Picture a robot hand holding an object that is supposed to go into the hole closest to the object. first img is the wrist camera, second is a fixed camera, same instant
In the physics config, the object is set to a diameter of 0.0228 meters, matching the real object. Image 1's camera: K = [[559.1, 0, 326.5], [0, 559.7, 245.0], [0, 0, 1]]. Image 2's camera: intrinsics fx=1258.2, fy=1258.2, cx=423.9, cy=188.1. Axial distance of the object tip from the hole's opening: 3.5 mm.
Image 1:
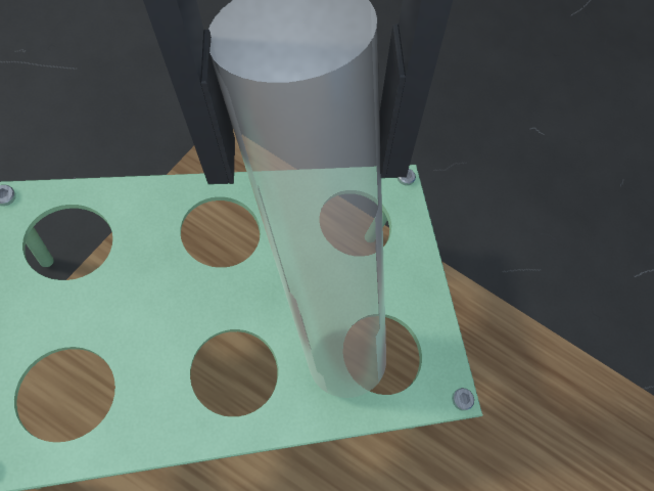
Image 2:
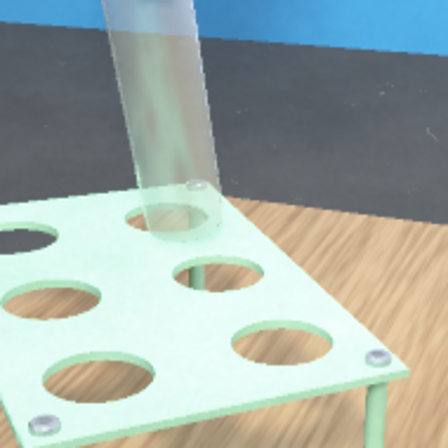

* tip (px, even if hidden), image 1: (347, 361)
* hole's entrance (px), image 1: (382, 353)
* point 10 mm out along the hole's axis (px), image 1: (392, 344)
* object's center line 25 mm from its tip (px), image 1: (340, 321)
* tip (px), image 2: (185, 219)
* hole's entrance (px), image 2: (166, 217)
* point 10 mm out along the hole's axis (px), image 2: (166, 186)
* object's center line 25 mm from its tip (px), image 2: (173, 151)
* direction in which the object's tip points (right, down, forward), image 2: [0.02, 0.78, 0.62]
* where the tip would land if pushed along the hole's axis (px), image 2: (185, 230)
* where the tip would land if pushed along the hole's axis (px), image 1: (344, 363)

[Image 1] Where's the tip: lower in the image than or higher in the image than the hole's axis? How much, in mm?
3.8 mm lower

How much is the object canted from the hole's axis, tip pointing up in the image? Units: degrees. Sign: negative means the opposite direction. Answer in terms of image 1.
-9.8

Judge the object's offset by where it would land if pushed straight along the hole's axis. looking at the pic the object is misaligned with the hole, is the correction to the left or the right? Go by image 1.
to the right

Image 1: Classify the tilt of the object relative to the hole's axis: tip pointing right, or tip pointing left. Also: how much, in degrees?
16.2° right
